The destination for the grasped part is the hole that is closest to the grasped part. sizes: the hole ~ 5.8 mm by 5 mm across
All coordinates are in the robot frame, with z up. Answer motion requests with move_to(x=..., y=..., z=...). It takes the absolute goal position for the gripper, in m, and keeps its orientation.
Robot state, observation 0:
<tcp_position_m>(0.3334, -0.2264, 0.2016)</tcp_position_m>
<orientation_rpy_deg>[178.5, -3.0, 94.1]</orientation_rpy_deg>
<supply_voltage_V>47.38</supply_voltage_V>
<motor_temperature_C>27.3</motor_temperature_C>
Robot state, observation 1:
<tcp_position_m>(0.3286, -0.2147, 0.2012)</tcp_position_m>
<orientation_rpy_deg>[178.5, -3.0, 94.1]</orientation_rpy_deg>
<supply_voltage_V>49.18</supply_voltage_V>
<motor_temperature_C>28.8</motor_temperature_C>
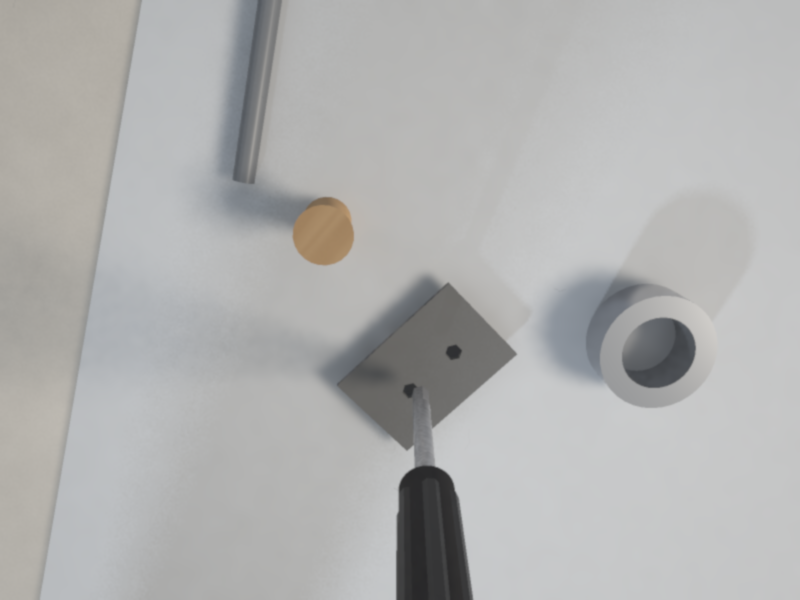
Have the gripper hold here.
move_to(x=0.3286, y=-0.2147, z=0.2012)
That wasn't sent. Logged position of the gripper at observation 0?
(0.3334, -0.2264, 0.2016)
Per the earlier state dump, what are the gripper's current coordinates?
(0.3286, -0.2147, 0.2012)
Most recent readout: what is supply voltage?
49.18 V
